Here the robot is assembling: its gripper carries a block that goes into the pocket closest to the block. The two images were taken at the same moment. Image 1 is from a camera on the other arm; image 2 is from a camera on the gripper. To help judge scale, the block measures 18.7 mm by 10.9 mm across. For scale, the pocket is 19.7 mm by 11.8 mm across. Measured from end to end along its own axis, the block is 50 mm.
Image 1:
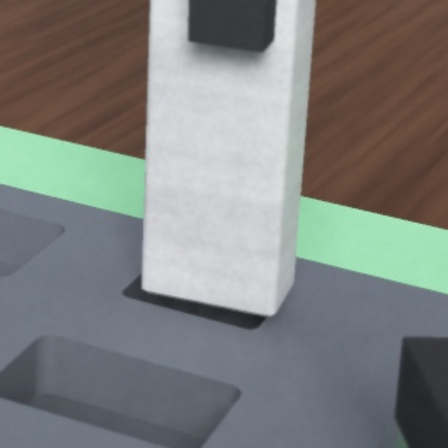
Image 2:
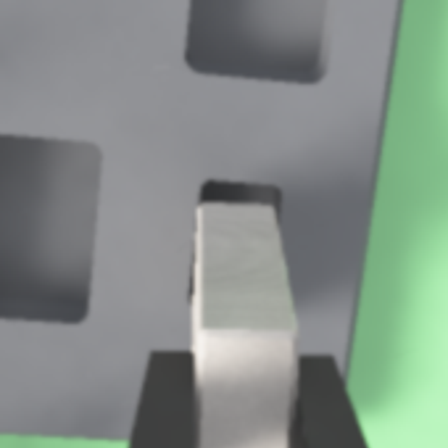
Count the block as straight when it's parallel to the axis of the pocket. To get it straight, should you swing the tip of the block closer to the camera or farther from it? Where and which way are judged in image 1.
closer

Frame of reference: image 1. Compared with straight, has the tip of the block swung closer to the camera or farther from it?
farther

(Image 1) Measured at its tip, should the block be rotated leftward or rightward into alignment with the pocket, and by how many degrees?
Leftward, 2.2°

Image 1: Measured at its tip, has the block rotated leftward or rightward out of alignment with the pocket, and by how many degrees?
Rightward, 2.2°

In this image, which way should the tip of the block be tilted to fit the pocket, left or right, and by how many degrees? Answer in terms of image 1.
Left, 2.2 degrees

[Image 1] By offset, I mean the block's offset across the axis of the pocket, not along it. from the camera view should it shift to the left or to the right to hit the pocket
to the left

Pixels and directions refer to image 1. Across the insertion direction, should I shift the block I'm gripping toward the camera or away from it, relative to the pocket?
I should shift it away from the camera.

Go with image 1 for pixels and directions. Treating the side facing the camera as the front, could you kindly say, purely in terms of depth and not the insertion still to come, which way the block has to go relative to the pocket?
Toward the back

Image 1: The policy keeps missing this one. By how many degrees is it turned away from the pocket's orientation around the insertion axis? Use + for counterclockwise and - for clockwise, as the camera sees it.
3.6°

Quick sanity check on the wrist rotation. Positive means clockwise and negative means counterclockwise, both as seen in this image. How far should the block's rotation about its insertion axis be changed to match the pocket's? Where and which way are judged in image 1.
3.6°
